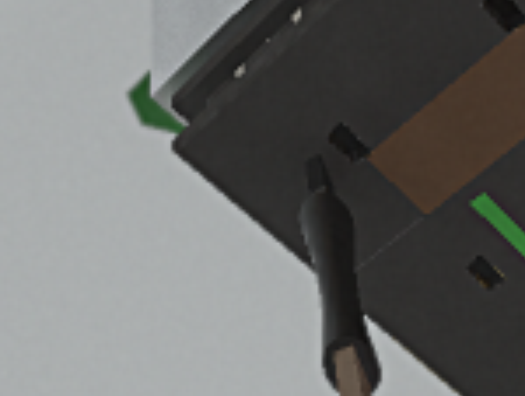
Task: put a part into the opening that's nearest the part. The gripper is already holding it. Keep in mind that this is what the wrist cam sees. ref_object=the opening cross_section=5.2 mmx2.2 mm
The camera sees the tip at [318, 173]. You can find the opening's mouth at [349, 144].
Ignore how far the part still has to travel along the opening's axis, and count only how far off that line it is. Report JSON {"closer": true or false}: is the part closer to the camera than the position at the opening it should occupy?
{"closer": false}
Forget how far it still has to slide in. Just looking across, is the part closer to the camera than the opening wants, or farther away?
farther away
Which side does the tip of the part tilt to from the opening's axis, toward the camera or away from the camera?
toward
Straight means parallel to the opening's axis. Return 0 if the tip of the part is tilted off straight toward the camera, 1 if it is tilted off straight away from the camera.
0
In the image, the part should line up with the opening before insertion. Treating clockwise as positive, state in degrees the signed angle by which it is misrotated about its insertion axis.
+24°
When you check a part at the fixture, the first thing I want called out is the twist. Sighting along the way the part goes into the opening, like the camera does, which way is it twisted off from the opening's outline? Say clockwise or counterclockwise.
clockwise
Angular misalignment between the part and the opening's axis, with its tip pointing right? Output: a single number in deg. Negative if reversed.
-3
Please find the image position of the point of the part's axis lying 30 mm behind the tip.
[352, 372]
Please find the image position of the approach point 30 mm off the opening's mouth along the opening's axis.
[371, 329]
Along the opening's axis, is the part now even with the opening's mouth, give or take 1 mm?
yes
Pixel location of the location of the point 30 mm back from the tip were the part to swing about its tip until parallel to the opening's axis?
[336, 358]
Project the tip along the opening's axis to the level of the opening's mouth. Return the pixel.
[318, 171]
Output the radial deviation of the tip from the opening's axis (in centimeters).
0.44 cm
